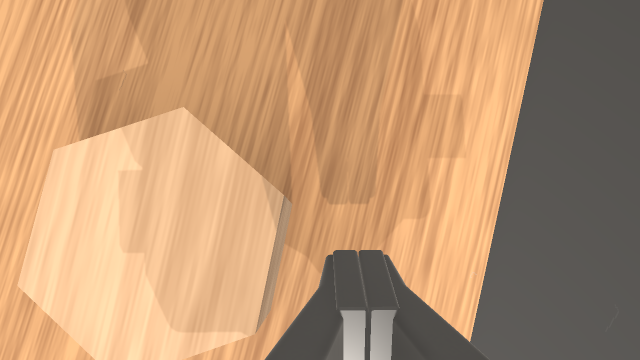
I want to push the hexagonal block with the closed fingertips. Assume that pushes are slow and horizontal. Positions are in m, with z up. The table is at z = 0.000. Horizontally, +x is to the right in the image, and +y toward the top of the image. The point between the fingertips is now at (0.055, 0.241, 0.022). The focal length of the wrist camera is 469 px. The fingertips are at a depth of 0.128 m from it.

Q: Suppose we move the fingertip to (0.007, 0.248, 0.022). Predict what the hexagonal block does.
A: It slides, and turns clockwise by about 5° (seen from above).
